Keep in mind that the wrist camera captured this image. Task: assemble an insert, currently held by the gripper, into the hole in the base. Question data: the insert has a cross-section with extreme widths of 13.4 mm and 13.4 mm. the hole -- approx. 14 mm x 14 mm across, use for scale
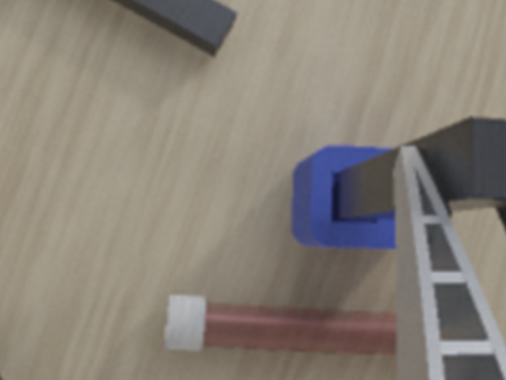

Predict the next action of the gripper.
It's lined up and straight, so guide it straight in.
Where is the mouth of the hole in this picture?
(355, 197)
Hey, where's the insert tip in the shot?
(363, 195)
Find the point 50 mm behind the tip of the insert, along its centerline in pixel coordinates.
(430, 178)
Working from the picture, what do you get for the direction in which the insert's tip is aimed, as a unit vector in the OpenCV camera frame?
[0.00, 0.08, 1.00]
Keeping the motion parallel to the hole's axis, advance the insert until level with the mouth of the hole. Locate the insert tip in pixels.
(355, 197)
